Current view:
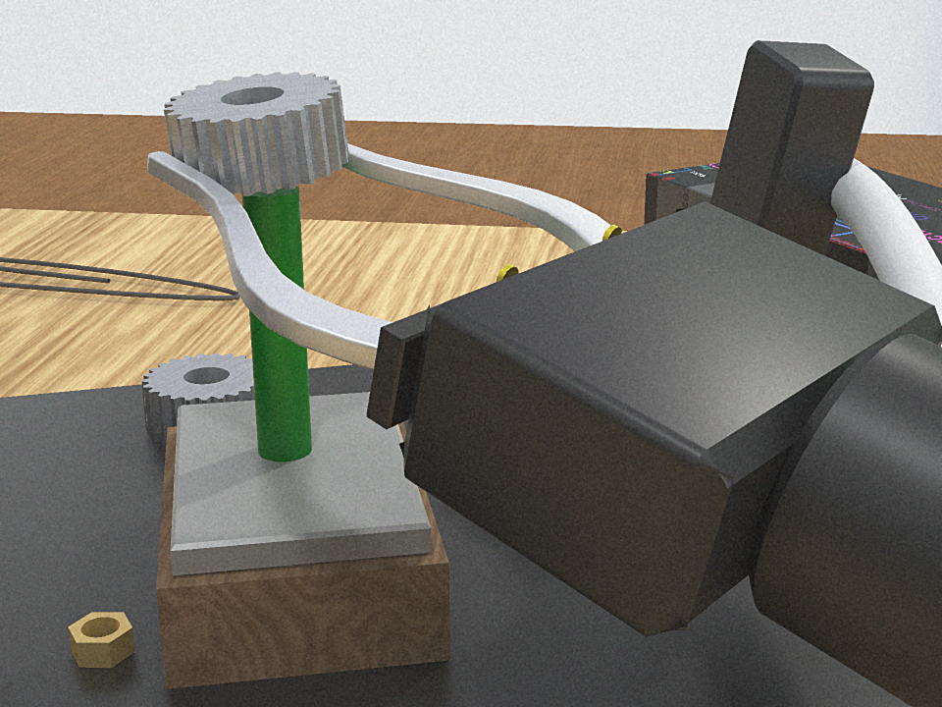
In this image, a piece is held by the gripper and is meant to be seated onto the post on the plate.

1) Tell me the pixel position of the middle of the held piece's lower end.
(263,166)
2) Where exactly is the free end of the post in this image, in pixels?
(270,189)
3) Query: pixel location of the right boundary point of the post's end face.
(299,188)
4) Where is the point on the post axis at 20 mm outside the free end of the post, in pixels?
(265,102)
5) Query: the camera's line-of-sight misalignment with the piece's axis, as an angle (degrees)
72.6
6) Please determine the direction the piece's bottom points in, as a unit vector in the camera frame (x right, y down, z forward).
[0.09, 0.90, 0.43]
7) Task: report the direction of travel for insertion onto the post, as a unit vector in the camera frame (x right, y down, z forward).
[0.01, 0.94, 0.35]
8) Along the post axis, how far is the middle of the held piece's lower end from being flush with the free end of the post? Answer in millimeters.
5 mm
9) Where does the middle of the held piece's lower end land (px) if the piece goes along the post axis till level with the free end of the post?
(264,189)
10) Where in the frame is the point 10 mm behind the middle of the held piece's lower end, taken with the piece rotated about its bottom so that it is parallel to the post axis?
(260,123)
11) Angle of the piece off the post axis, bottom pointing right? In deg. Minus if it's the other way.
5.2
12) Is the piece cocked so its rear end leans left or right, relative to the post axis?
Left
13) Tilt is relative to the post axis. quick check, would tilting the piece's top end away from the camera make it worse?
no
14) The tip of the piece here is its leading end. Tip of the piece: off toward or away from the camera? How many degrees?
Away, 4.3°
